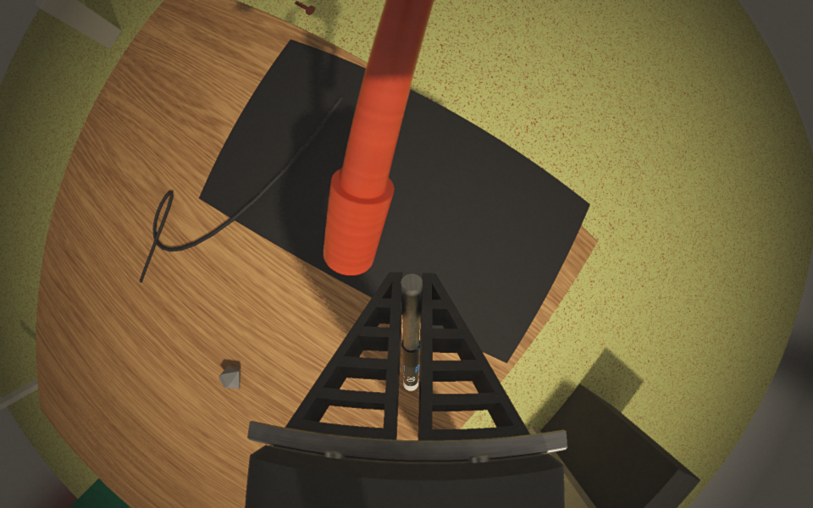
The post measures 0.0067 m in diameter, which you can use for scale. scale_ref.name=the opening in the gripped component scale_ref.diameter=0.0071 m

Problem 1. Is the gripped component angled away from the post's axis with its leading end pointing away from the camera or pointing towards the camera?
Away
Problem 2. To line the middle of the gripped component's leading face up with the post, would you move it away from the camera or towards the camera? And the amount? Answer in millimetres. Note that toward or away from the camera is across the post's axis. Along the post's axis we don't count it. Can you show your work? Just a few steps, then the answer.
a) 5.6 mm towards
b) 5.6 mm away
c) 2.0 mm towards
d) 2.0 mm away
Leading end at [348, 255], post at [411, 282]
Gap along the axis ≈ 21.4 mm
Pushed straight on, it lands at [359, 302]
Its miss has a component of 14.8 px towards the camera
Scale that way ≈ 2.63 px/mm
Offset = 14.8 / 2.63 = 5.6 mm
=> b
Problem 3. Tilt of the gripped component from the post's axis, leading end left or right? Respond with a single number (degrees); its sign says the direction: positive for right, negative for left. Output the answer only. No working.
-15
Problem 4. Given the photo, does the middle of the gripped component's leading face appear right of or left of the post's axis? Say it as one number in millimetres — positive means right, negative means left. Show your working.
Leading end at [348, 255], post at [411, 282]
Gap along the axis ≈ 21.4 mm
Pushed straight on, it lands at [359, 302]
Its miss has a component of 54.2 px left
Scale that way ≈ 3.23 px/mm
Offset = 54.2 / 3.23 = 16.8 mm
=> -16.8
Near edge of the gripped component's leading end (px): [348, 275]
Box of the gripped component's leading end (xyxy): [323, 236, 373, 275]
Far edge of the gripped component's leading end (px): [348, 236]
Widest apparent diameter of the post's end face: 21 px
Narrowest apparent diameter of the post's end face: 17 px
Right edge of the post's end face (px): [422, 280]
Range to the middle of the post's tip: 9.8 cm
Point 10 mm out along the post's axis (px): [411, 261]
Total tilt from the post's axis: 16°
